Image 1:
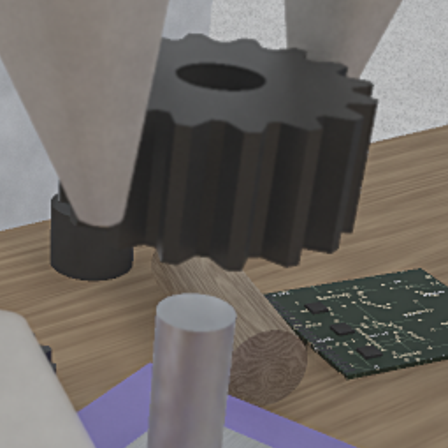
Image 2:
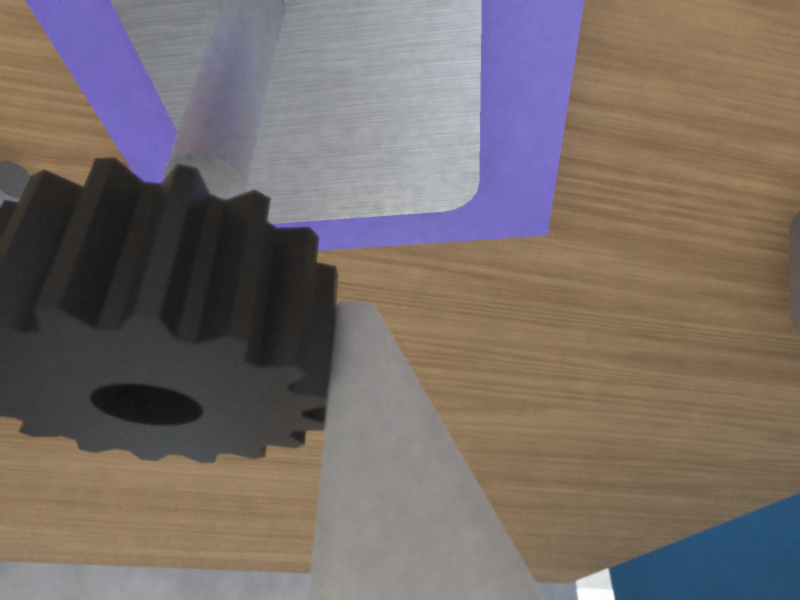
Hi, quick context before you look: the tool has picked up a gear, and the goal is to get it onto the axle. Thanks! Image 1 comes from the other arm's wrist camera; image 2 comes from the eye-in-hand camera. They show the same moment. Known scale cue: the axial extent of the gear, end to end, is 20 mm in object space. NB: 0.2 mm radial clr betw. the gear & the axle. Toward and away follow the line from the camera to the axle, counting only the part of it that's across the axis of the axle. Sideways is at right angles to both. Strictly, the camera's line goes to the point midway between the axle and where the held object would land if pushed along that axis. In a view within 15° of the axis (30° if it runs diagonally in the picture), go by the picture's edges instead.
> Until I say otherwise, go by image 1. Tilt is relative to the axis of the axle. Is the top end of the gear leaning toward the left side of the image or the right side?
Right side
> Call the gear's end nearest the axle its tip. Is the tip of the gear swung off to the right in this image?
No.
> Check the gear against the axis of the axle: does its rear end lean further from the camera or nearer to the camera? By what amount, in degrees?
1.0 degrees nearer
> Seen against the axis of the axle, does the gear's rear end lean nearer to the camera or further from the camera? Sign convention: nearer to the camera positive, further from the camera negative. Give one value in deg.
1.0
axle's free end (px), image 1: (196, 311)
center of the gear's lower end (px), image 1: (205, 202)
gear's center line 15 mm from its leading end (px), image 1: (216, 110)
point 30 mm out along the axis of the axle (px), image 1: (211, 136)
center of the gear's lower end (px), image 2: (180, 276)
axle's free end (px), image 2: (205, 184)
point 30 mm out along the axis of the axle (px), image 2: (163, 340)
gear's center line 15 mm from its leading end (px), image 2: (157, 369)
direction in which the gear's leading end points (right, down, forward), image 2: [0.00, -0.84, 0.55]
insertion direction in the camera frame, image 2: [0.00, -0.82, 0.58]
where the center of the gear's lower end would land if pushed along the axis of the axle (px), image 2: (205, 183)
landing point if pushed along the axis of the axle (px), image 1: (195, 311)
